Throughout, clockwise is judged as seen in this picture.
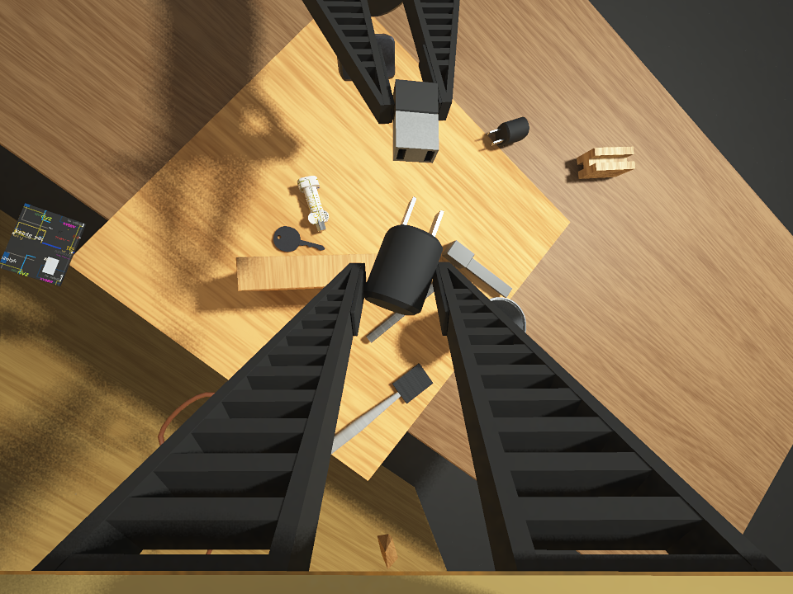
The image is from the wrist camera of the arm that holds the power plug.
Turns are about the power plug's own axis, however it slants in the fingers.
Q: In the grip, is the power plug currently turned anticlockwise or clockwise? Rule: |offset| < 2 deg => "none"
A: clockwise
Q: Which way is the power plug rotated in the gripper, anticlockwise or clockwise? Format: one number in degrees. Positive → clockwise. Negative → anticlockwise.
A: 16
